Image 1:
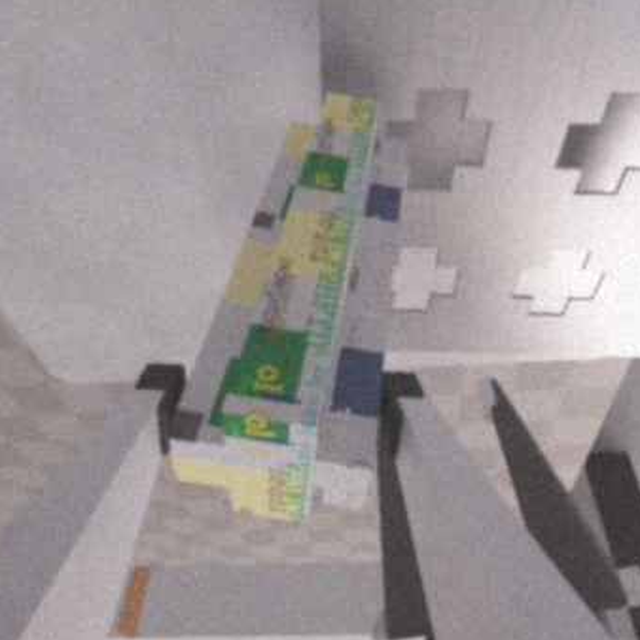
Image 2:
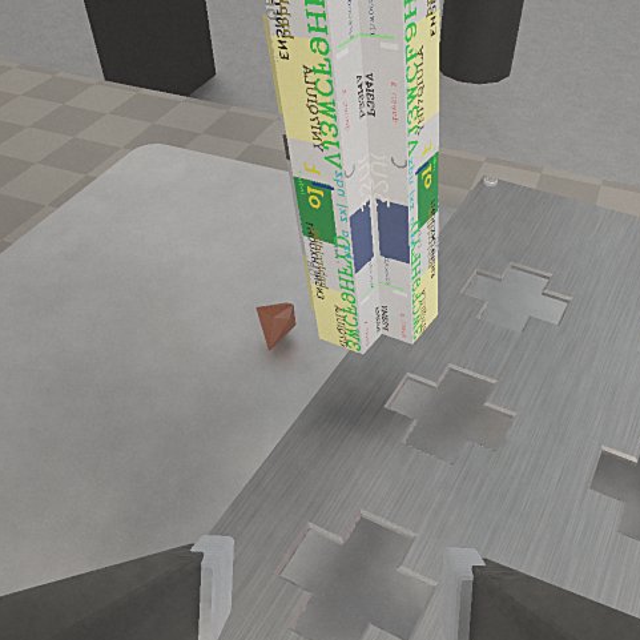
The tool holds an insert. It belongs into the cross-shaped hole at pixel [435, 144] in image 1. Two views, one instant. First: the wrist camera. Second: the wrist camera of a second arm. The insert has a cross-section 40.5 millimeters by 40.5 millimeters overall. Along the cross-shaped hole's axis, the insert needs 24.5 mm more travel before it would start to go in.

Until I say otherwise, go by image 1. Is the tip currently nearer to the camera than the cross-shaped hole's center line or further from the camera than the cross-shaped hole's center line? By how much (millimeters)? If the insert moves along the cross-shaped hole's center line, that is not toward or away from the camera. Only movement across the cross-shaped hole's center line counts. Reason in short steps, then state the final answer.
Image 1: tip at (346, 154), cross-shaped hole at (435, 144)
Image 2: tip at (373, 311), cross-shaped hole at (450, 410)
Let g be the gap along the axis, d the offset away from image 1's camera, and s the offset to the right in image 1
s ≈ -33.4 mm
In image 1 it looks -4.8 mm out along the axis: 0.47 g + 0.87 d + 0.13 s = -4.8
In image 2 it looks 28.5 mm out along the axis: 0.67 g - 0.74 d - 0.06 s = 28.5
Solving: g = 24.4 mm, d = -13.7 mm
Answer: nearer, 13.7 mm
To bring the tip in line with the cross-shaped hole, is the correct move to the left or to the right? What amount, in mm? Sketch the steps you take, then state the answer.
Tip at (346, 154), cross-shaped hole at (435, 144)
Gap along the axis ≈ 24.5 mm
Pushed straight in, it lands at (347, 122)
Its miss has a component of 85.5 px to the left
Scale that way ≈ 2.56 px/mm
Offset = 85.5 / 2.56 = 33.4 mm
Answer: right, 33.4 mm
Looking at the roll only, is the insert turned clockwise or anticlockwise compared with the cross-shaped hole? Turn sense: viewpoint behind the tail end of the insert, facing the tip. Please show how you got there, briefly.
Across its tip, its midline runs from (291, 144) to (402, 163)
Matched to the cross-shaped hole, that would run from (291, 149) to (403, 158)
So it's rolled about 5° clockwise
Answer: clockwise
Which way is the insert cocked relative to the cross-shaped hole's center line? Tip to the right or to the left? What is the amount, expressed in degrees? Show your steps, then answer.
Tip at (346, 154)
50 mm back along its center line: (326, 237)
If it were straight, that would be at (344, 238)
The difference has a component of 17.8 px to the left
At about 3.31 px/mm, that's 17.8 / 3.31 = 5.4 mm
Its tail end leans asin(5.4 / 50) = 6° that way, so its tip points to the right
Answer: right, 6°
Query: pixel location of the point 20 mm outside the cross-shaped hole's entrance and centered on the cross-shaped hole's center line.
(440, 170)
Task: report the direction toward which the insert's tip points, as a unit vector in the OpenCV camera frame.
[0.12, -0.76, 0.64]
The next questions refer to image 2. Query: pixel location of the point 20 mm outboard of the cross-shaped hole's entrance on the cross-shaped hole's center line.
(458, 370)
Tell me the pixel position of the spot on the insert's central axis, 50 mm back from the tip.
(362, 174)
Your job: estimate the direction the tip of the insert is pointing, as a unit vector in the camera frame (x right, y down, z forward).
[0.08, 0.70, 0.71]
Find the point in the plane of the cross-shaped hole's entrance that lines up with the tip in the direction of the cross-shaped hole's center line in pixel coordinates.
(371, 362)
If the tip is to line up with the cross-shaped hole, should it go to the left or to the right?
right
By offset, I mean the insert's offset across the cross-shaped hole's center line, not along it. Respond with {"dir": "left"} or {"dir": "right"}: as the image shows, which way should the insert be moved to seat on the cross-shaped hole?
{"dir": "right"}
